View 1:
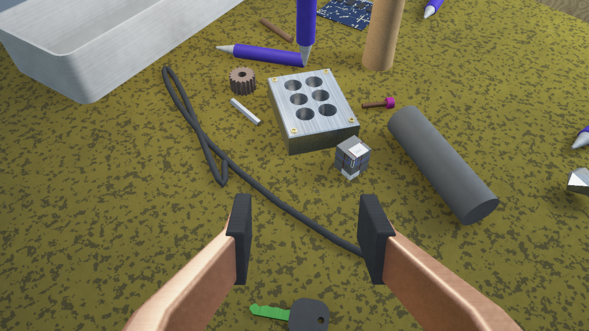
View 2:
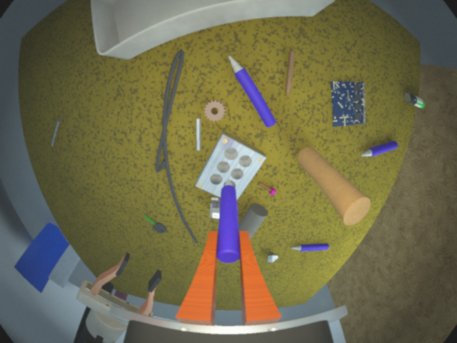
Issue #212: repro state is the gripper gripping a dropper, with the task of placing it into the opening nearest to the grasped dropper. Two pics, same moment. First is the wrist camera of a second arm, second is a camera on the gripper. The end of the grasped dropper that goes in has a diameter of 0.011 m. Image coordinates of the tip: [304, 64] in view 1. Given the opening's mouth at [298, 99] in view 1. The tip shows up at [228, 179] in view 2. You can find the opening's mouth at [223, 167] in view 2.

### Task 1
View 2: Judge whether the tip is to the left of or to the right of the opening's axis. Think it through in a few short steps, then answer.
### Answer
Tip at [228, 179], opening at [223, 167]
Gap along the axis ≈ 31.0 mm
Pushed straight in, it lands at [228, 166]
Its miss has a component of 5.1 px to the right
Scale that way ≈ 0.84 px/mm
Offset = 5.1 / 0.84 = 6.1 mm
So: Right

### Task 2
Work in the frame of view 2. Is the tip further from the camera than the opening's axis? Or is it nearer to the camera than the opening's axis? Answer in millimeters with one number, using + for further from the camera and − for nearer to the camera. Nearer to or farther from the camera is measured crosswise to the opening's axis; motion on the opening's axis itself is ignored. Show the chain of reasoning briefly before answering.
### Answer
View 2: tip at [228, 179], opening at [223, 167]
View 1: tip at [304, 64], opening at [298, 99]
Let g be the gap along the axis, d the offset away from view 2's camera, and s the offset to the right in view 2
s ≈ 6.1 mm
In view 2 it looks 12.6 mm out along the axis: 0.43 g + 0.9 d - 0.03 s = 12.6
In view 1 it looks 26.6 mm out along the axis: 0.76 g - 0.47 d + 0.44 s = 26.6
Solving: g = 31.1 mm, d = -0.6 mm
So: -0.6

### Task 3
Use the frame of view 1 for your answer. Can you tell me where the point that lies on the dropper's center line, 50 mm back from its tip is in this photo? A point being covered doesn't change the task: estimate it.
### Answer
[306, 4]

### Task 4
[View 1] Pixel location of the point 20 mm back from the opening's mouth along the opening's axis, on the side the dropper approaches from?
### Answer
[299, 79]

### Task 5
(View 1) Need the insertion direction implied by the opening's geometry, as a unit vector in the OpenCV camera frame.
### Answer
[-0.01, 0.65, 0.76]

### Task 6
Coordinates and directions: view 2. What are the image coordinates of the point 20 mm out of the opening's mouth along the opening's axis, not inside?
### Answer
[222, 175]

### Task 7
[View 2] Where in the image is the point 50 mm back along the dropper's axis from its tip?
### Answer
[228, 211]

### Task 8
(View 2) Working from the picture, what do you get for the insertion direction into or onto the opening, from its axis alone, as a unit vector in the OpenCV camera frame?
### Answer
[0.00, -0.45, 0.89]

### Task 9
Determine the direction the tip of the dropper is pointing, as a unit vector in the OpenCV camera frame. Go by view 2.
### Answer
[0.00, -0.45, 0.89]

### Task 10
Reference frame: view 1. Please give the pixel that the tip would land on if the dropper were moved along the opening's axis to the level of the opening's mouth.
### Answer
[303, 95]

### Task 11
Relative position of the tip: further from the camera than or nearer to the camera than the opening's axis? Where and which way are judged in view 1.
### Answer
Further
